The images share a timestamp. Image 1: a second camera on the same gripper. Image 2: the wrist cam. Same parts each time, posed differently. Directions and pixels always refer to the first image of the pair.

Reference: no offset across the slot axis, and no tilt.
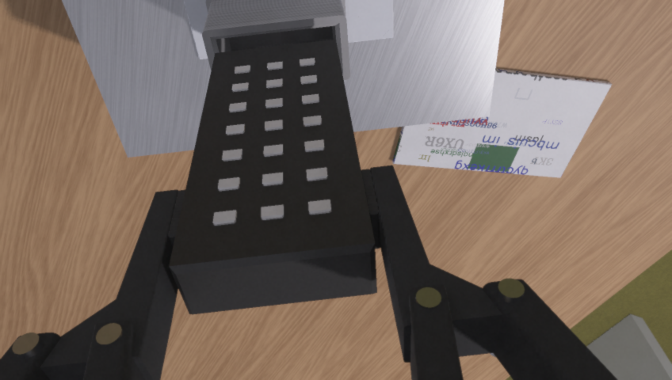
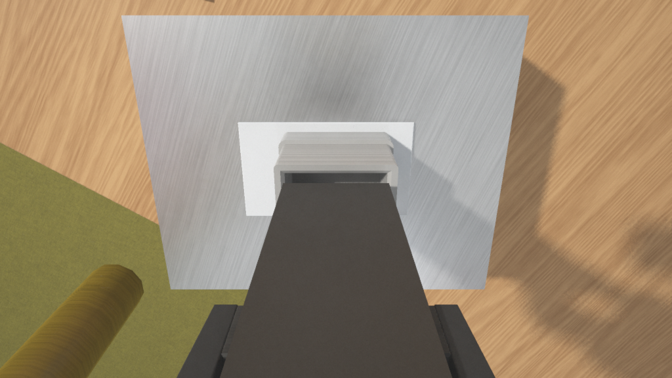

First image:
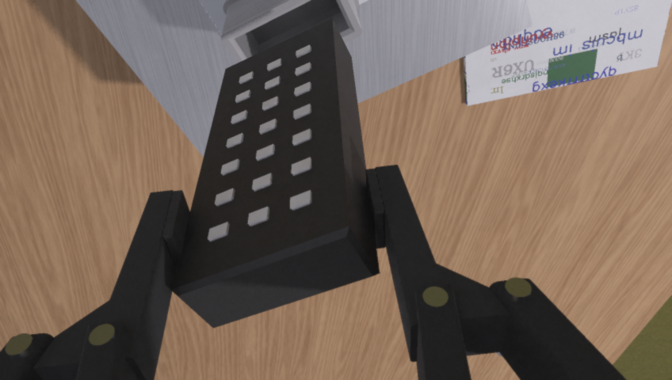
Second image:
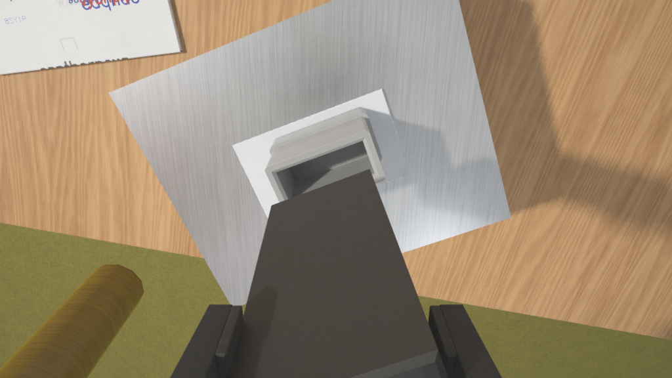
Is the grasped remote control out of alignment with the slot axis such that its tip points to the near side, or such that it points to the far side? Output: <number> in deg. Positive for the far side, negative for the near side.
-1

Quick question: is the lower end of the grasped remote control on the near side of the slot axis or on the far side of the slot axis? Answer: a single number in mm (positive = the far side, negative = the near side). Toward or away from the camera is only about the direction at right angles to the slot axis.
-2.5

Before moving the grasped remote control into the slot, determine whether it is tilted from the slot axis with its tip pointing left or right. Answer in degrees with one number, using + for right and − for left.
2

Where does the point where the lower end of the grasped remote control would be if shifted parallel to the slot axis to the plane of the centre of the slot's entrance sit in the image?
[288, 29]

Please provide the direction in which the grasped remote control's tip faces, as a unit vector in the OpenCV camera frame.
[-0.03, -0.66, 0.75]
